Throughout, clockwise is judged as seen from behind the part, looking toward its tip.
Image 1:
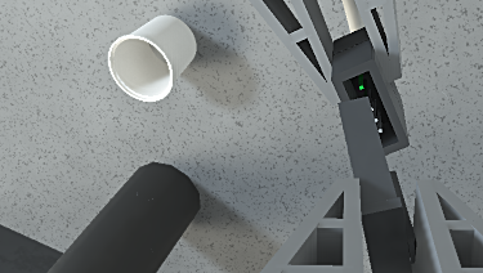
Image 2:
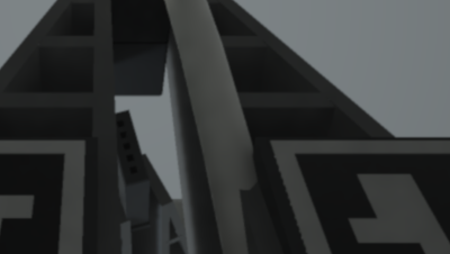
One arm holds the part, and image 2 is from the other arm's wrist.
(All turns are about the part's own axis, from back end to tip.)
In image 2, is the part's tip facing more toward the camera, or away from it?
toward
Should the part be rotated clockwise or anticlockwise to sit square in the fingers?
clockwise
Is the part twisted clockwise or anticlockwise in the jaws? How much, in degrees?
anticlockwise, 11 degrees
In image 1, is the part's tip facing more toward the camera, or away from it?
away
